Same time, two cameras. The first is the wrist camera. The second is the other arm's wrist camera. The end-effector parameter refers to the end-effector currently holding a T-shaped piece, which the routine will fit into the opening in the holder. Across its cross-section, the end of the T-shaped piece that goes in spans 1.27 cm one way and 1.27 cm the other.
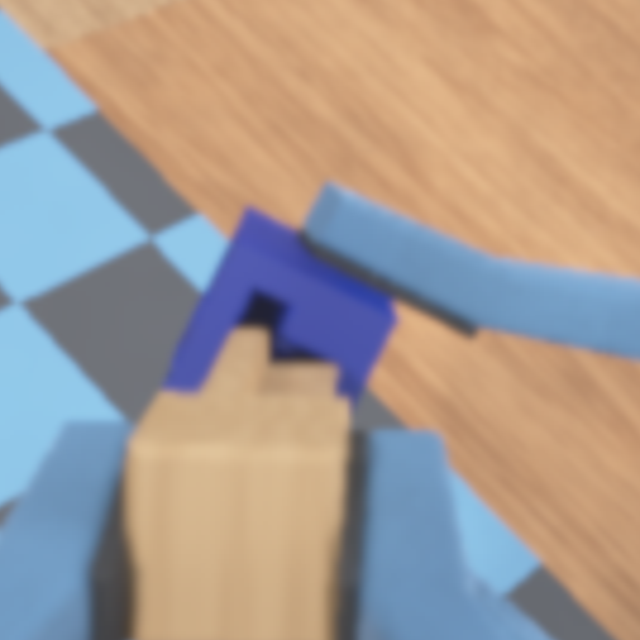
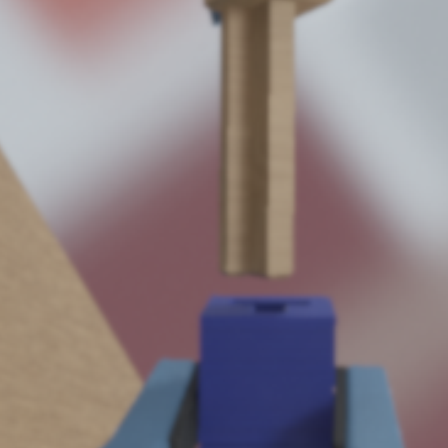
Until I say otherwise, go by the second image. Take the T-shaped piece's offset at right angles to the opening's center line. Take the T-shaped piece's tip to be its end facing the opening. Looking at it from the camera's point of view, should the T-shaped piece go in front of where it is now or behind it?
behind
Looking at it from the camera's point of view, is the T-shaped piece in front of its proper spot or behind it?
front
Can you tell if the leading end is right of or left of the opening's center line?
left
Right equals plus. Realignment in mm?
0.9 mm
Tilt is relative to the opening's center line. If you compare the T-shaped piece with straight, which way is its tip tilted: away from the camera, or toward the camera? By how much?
Toward the camera, 3 degrees
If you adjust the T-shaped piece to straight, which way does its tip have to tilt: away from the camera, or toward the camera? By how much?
Away from the camera, 3 degrees
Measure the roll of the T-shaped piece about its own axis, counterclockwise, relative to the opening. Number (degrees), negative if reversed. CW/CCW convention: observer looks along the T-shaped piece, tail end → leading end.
25
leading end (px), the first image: (284, 380)
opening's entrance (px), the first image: (278, 360)
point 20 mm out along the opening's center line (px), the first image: (276, 398)
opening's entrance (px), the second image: (269, 305)
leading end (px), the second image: (265, 276)
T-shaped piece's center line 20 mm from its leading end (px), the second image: (266, 163)
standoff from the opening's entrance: 5.4 mm
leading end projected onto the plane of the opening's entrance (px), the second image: (264, 306)
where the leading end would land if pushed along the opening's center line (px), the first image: (284, 371)
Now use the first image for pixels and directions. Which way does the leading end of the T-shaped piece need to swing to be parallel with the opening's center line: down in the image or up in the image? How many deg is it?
1 degree up
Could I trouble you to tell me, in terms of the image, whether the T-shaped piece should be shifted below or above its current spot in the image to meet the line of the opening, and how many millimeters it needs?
Above, 1.4 mm
